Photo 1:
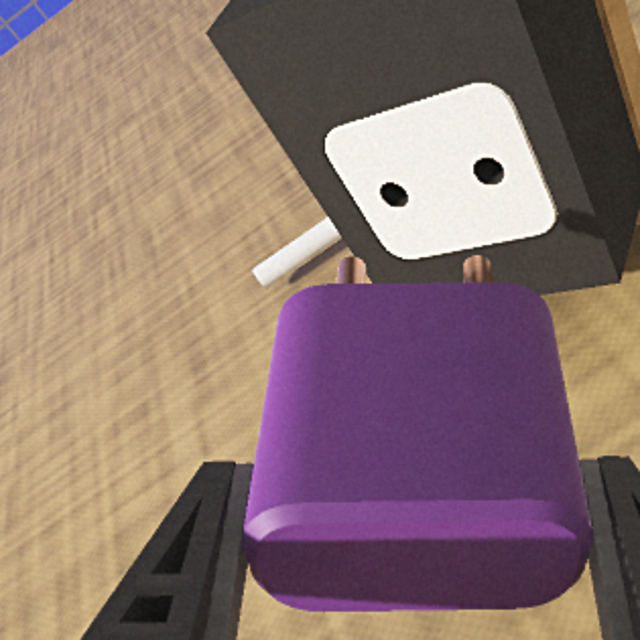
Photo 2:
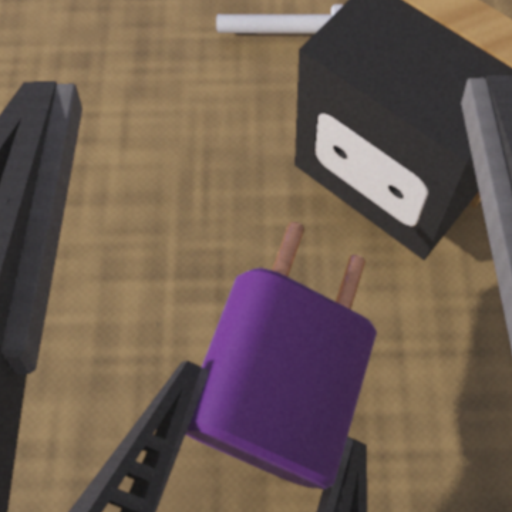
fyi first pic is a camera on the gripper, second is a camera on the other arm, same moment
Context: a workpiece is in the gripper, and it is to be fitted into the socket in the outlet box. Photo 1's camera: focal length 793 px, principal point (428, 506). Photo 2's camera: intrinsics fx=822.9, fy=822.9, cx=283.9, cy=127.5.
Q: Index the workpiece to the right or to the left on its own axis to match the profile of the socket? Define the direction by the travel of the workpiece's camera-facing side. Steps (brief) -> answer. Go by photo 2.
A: Across its leading end, its midline runs from (290, 221) to (364, 261)
Matched to the socket, that would run from (285, 227) to (371, 255)
So it's rolled about 26° to the right
Answer: left

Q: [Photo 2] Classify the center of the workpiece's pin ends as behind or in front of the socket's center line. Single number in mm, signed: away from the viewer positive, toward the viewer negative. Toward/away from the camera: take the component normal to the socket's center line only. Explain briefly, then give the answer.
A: Photo 2: leading end at (328, 241), socket at (367, 171)
Photo 1: leading end at (414, 266), socket at (439, 183)
Let g be the gap along the axis, d the offset away from photo 2's camera, and s the offset to the right in photo 2
s ≈ 4.1 mm
In photo 2 it looks 20.3 mm out along the axis: 0.91 g + 0.41 d = 20.3
In photo 1 it looks 1.6 mm across the axis (right is positive): 0.56 d + 0.83 s = 1.6
Solving: g = 23.8 mm, d = -3.2 mm
Answer: -3.2

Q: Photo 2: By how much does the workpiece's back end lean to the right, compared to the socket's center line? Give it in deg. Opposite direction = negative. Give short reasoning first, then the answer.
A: Leading end at (328, 241)
50 mm back along its center line: (263, 433)
If it were straight, that would be at (196, 394)
The difference has a component of 75.5 px to the right
At about 4.37 px/mm, that's 75.5 / 4.37 = 17.3 mm
Its back end leans asin(17.3 / 50) = 20° that way, so its leading end points to the left
Answer: 20

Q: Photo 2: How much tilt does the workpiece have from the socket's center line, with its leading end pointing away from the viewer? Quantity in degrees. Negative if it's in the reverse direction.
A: 6

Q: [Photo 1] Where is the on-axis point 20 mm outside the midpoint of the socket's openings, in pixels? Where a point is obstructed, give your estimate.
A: (403, 265)

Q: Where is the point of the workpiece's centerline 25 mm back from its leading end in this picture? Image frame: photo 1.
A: (416, 376)

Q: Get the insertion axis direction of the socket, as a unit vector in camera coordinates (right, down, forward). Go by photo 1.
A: [0.30, -0.84, 0.46]

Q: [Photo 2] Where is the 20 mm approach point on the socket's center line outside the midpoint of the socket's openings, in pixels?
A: (322, 223)

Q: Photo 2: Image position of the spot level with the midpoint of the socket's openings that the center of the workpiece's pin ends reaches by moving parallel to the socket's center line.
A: (382, 178)

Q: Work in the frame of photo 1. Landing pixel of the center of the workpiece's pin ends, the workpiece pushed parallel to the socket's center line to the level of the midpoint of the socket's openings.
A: (457, 167)
